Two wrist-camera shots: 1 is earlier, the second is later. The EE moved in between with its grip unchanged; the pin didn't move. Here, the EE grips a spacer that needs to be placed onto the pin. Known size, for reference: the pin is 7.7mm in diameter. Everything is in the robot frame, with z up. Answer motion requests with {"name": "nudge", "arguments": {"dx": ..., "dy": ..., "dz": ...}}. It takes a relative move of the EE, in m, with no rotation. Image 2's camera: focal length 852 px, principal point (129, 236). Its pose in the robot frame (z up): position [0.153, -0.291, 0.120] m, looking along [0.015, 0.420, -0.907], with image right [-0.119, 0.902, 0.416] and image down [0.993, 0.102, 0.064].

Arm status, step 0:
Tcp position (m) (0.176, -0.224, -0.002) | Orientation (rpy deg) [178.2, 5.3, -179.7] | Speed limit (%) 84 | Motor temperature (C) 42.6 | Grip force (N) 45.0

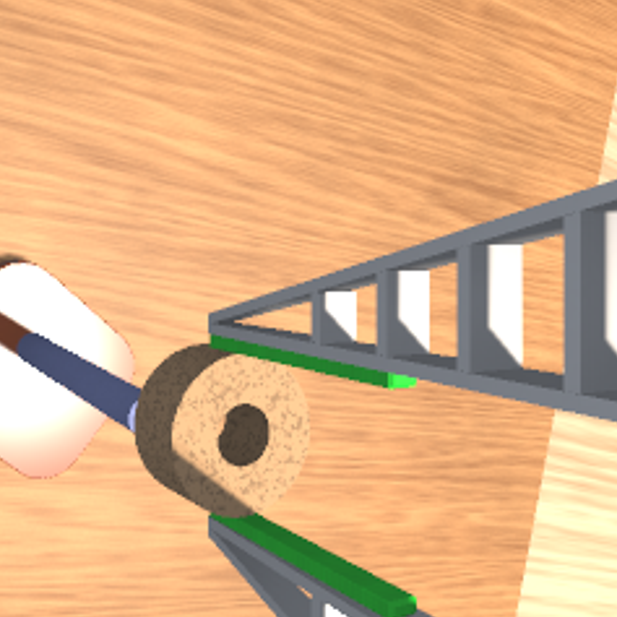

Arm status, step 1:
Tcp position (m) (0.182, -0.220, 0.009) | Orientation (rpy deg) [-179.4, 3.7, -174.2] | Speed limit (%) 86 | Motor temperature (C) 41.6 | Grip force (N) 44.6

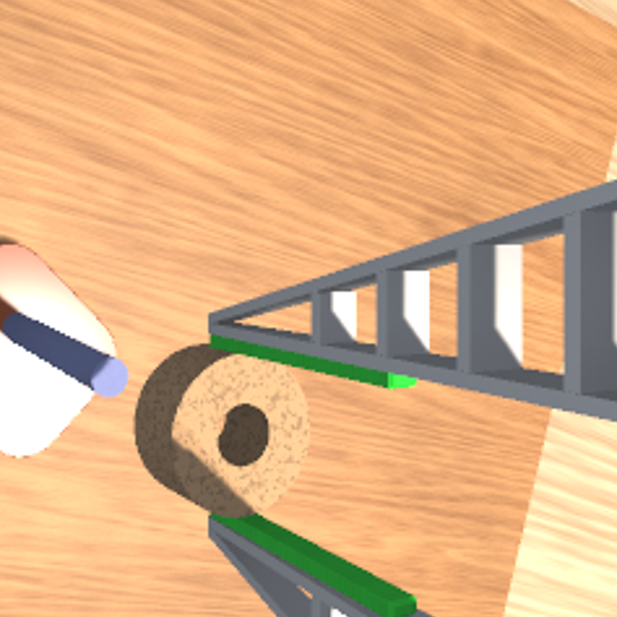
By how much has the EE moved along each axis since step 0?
(0.006, 0.004, 0.011)
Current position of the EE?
(0.182, -0.220, 0.009)
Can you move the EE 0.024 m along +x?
{"name": "nudge", "arguments": {"dx": 0.024, "dy": 0.000, "dz": 0.000}}
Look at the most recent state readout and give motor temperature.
41.6 C
